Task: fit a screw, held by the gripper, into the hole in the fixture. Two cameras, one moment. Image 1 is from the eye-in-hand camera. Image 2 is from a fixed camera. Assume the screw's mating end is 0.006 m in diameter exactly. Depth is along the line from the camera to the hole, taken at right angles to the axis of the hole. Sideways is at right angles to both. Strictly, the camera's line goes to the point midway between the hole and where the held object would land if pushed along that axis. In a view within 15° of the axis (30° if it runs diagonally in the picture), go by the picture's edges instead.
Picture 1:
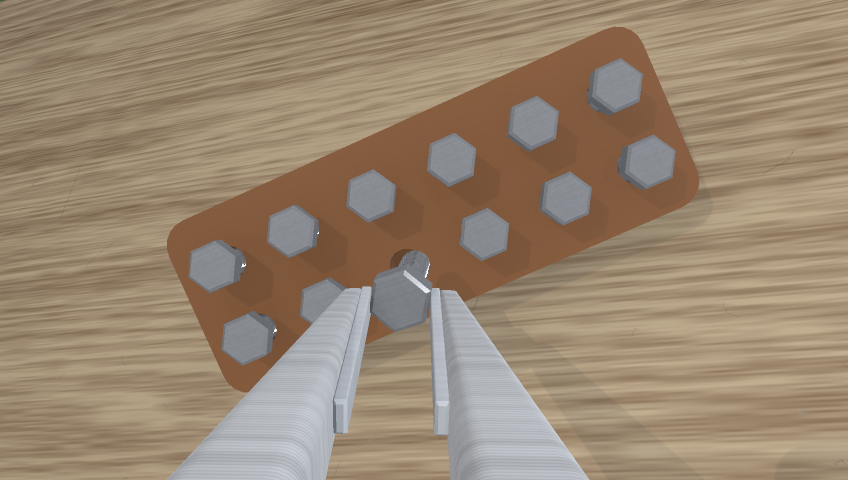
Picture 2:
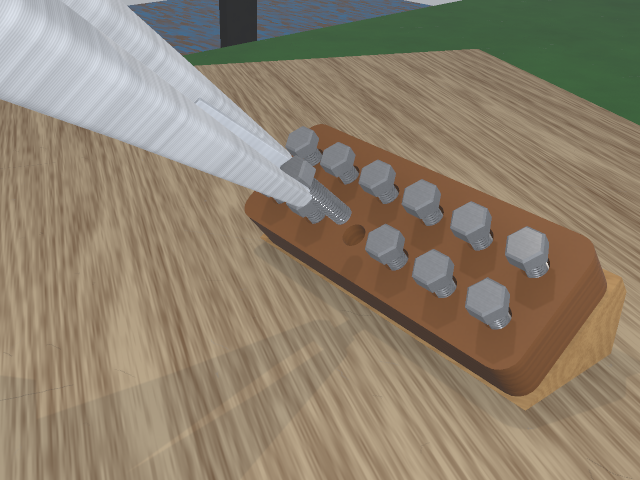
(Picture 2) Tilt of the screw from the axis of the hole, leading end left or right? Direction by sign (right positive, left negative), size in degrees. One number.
9
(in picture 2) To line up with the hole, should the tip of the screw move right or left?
left
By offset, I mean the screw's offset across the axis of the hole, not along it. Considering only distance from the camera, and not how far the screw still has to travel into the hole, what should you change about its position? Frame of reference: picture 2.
Move it farther from the camera
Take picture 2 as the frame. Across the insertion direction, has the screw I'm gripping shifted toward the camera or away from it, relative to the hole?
It has shifted toward the camera.
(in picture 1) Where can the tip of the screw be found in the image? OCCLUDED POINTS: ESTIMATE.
(415, 264)
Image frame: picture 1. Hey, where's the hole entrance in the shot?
(406, 265)
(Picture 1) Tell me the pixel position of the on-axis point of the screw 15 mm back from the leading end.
(406, 286)
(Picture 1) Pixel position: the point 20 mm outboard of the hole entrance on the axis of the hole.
(399, 275)
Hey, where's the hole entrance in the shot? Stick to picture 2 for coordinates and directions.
(353, 235)
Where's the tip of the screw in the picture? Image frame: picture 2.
(343, 216)
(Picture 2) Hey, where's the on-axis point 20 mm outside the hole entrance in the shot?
(323, 196)
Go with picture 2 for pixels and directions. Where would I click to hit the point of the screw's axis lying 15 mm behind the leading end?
(310, 189)
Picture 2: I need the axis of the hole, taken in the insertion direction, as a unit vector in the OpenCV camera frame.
[0.45, 0.54, 0.71]
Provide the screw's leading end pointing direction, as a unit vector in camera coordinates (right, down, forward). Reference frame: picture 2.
[0.60, 0.48, 0.64]
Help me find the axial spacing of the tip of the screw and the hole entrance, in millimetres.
12 mm
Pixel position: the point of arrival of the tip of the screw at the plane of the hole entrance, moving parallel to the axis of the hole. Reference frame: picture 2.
(360, 238)
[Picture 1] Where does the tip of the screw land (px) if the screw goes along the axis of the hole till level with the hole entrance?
(418, 259)
